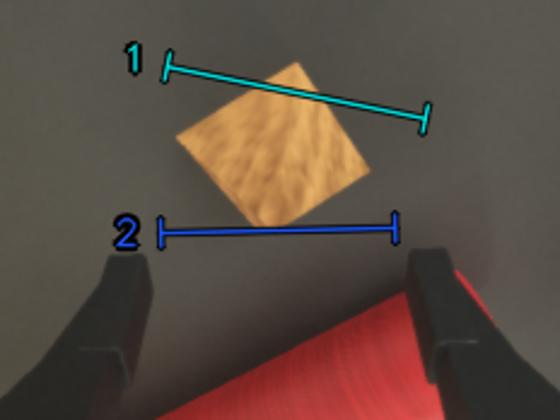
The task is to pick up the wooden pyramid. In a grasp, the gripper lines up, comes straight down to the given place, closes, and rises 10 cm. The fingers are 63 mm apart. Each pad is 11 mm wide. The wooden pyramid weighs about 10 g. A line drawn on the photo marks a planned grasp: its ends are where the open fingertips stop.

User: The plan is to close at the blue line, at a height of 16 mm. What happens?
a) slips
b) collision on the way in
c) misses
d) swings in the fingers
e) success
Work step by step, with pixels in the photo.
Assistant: Open fingertips: (160, 233) and (395, 228)
Way in: clear.
The fingers overlap it by 7 mm from their tips.
They meet a corner or a slope.
That's too steep for friction to hold.
Answer: a
